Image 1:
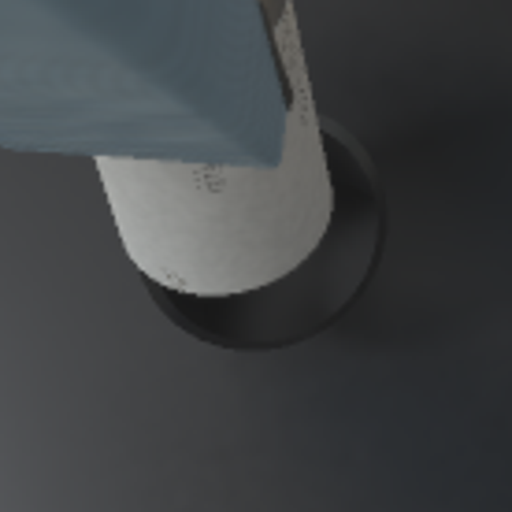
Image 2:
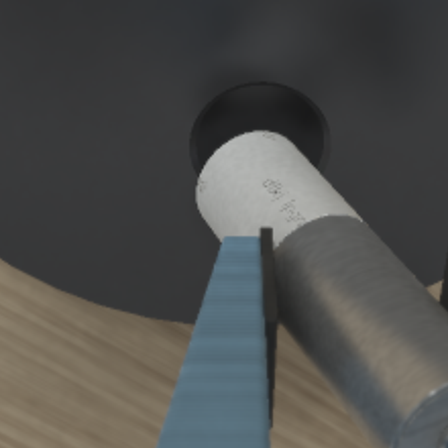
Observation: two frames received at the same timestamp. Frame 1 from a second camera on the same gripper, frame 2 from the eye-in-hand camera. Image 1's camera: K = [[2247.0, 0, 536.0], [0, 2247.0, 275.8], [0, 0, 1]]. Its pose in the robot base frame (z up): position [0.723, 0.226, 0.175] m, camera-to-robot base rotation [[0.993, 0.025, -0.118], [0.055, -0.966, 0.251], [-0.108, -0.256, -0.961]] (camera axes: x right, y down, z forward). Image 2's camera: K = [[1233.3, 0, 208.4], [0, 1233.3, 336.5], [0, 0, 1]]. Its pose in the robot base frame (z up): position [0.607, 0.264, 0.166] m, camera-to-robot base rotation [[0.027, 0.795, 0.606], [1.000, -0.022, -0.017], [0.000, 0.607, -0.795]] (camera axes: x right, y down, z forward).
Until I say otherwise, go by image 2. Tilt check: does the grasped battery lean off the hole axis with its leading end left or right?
left
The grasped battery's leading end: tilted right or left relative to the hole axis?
left
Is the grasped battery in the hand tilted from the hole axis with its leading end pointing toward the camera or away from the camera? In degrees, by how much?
toward, 2°
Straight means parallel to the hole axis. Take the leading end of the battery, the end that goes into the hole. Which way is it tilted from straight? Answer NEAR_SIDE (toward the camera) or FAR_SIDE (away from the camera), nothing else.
NEAR_SIDE
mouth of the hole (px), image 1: (259, 224)
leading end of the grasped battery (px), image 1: (227, 212)
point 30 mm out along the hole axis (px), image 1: (143, 82)
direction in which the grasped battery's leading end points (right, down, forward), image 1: [0.06, 0.60, 0.80]
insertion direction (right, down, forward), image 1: [0.11, 0.26, 0.96]
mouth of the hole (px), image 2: (260, 147)
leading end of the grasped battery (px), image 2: (248, 182)
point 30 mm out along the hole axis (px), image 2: (269, 278)
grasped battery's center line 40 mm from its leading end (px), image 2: (406, 373)
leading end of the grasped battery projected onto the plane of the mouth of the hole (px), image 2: (246, 147)
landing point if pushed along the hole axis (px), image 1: (257, 248)
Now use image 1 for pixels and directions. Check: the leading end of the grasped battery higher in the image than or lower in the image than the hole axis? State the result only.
lower
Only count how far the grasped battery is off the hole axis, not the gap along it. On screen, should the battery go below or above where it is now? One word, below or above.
above
